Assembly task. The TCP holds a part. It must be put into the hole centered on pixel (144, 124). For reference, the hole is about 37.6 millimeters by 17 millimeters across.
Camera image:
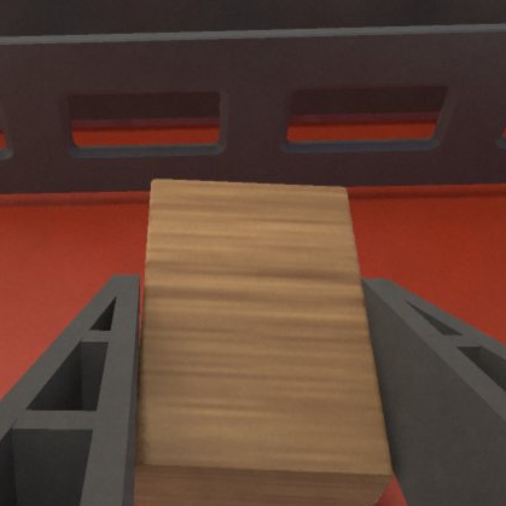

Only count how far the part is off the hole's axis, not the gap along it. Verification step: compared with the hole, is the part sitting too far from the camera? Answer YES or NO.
NO
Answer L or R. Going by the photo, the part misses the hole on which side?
R
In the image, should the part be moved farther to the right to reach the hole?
No
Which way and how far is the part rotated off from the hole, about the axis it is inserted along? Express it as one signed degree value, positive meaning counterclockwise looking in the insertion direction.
-3°
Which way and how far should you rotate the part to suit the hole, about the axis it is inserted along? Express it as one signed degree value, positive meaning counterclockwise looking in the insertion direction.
+3°
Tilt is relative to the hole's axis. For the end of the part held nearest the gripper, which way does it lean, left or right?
left
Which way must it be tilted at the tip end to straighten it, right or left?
left
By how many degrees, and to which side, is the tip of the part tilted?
2° to the right
